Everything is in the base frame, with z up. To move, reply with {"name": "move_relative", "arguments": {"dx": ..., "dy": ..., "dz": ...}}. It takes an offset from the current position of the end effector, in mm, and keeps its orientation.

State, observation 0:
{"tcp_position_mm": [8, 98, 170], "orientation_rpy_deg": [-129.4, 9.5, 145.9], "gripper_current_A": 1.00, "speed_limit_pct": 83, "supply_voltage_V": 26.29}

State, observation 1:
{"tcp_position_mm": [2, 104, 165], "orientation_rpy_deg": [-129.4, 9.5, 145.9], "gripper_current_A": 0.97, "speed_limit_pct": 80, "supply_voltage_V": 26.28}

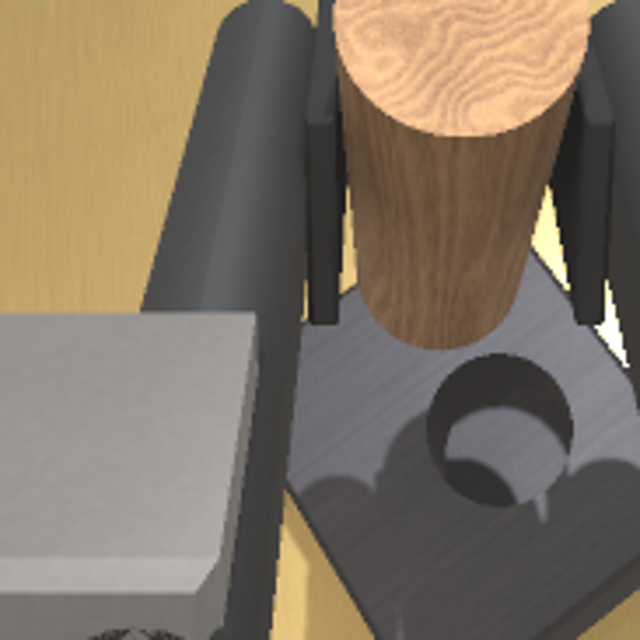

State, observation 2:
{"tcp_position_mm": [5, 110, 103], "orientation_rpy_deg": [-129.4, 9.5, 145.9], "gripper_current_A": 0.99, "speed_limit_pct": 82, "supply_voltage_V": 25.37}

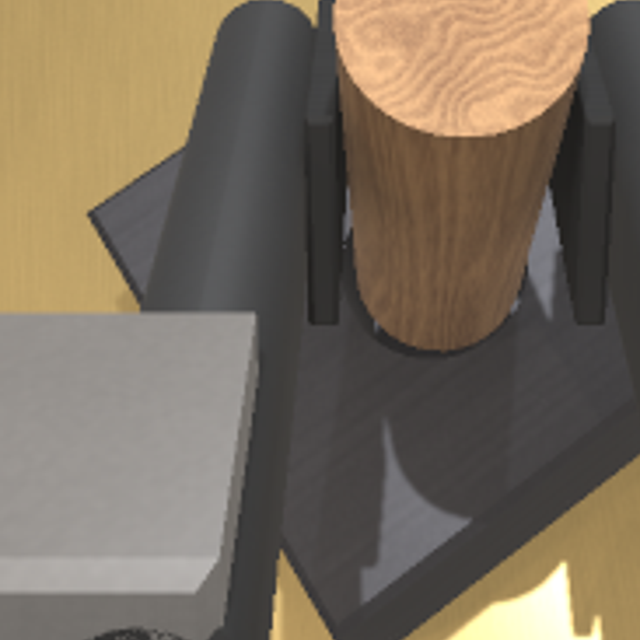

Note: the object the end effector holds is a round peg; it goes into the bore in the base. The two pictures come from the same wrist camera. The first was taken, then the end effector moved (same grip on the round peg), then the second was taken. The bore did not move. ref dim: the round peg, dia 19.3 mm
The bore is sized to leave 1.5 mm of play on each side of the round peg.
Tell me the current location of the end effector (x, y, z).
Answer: [5, 110, 103]
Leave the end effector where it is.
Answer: {"name": "move_relative", "arguments": {"dx": 0, "dy": 0, "dz": 0}}
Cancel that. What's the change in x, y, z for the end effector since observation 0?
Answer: [-3, 12, -67]
